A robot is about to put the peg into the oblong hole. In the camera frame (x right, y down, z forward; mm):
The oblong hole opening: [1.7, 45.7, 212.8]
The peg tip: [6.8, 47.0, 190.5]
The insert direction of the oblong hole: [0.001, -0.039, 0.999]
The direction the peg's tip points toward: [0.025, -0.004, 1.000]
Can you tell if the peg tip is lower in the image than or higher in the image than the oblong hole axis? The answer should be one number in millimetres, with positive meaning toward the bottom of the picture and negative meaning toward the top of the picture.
0.5
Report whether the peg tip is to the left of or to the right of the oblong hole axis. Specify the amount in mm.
5.1 mm right
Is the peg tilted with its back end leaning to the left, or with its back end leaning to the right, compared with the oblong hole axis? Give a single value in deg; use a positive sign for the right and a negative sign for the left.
-1
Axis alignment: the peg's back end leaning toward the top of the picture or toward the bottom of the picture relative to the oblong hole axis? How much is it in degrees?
2° up
